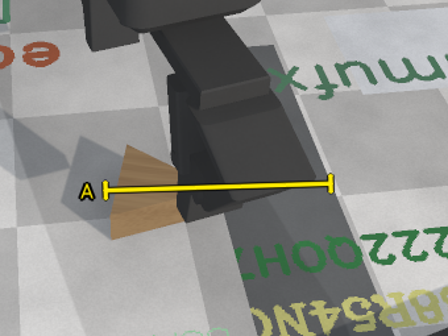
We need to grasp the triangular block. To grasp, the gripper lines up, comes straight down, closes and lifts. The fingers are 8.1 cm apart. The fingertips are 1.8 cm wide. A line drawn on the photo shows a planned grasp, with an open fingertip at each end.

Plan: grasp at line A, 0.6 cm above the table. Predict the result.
It's held firmly, and lifts cleanly.
